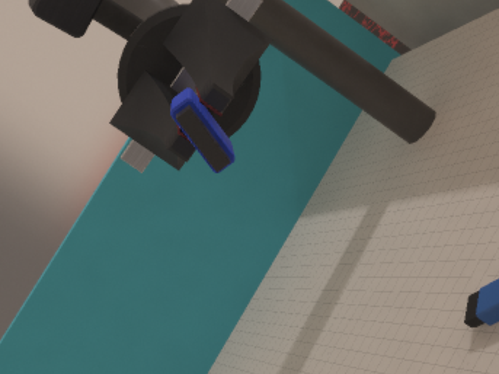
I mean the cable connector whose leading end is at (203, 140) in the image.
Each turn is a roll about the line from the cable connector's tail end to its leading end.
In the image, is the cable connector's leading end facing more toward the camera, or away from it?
Toward
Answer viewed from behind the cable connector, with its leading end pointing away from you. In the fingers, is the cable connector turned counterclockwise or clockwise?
Counterclockwise
